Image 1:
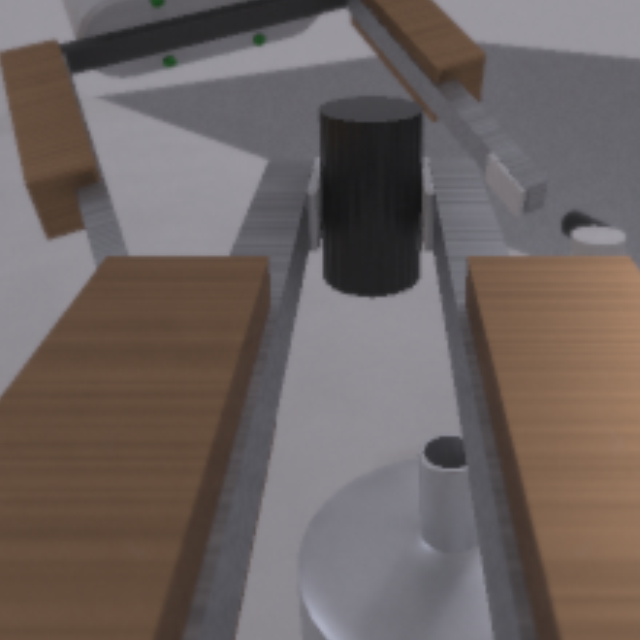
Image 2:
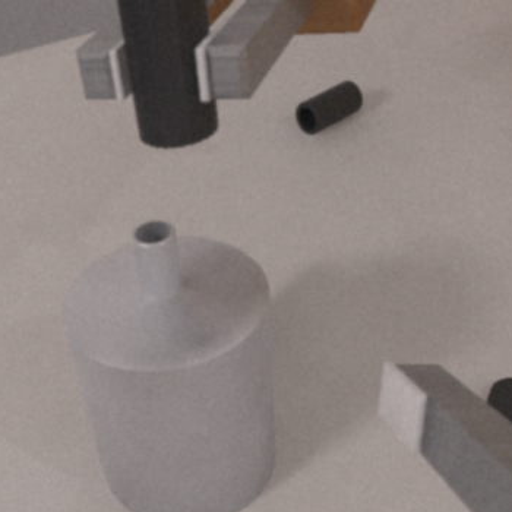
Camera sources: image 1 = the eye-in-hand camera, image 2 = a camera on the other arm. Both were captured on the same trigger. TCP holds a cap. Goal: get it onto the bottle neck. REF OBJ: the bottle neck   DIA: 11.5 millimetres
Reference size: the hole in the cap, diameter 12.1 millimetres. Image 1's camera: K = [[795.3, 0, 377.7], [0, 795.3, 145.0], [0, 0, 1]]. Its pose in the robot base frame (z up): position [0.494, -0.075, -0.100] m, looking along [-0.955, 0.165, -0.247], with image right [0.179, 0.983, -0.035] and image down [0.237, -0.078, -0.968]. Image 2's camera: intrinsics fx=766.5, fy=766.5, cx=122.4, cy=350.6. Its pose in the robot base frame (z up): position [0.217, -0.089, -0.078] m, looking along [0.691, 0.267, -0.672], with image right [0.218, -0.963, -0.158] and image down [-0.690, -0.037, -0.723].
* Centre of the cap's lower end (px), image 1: (371, 274)
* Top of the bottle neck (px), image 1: (450, 451)
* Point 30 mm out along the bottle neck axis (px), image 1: (448, 296)
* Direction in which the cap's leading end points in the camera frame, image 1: [0.00, 0.95, 0.30]
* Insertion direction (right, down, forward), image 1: [0.04, 0.97, 0.25]
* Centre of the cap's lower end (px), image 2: (178, 130)
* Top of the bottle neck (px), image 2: (152, 232)
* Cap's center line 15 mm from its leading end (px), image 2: (169, 60)
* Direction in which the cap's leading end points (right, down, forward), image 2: [0.17, 0.76, 0.62]
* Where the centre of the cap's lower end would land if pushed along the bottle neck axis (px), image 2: (193, 251)
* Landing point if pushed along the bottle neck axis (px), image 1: (378, 434)
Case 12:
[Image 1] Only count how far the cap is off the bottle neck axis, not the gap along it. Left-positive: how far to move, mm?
-13 mm
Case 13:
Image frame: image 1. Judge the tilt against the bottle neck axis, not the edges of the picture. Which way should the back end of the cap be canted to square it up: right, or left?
It should be canted left.
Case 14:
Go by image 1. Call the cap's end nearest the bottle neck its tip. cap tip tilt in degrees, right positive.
-2
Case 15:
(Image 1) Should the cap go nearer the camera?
Yes
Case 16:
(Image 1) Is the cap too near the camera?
No
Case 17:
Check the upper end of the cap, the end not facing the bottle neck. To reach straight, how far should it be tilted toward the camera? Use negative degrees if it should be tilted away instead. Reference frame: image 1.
-3°
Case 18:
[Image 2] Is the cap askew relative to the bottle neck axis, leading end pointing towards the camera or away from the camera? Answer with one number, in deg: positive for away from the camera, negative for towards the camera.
-4
